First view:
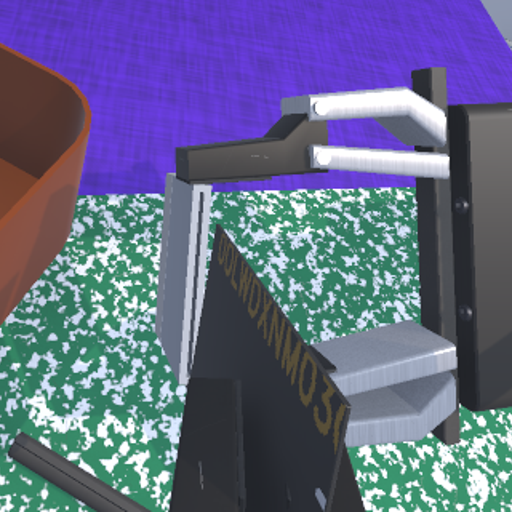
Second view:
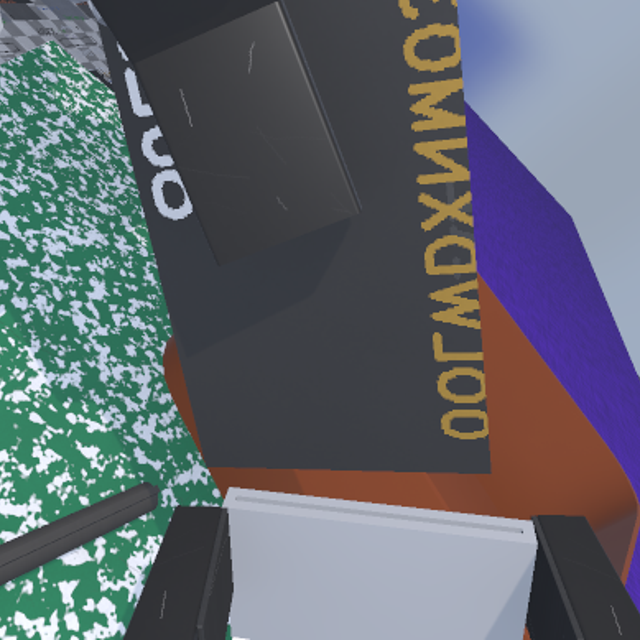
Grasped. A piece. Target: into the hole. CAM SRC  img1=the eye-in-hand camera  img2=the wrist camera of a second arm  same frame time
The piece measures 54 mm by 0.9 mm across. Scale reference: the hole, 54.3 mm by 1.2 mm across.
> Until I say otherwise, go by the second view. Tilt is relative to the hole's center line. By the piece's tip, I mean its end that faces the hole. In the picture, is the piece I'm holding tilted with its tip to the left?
No
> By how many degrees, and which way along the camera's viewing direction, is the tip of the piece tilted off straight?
1.7° toward the camera
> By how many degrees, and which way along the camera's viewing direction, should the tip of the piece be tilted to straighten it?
1.7° away from the camera
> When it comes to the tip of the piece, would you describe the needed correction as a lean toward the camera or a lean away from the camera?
Away
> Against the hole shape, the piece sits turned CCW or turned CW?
CW
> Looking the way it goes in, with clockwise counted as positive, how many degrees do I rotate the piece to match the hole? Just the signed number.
-3.4
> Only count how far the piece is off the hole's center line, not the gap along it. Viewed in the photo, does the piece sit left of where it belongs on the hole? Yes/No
Yes
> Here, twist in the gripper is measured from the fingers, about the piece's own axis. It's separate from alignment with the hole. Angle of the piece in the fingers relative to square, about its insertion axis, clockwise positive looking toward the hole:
+9.2°
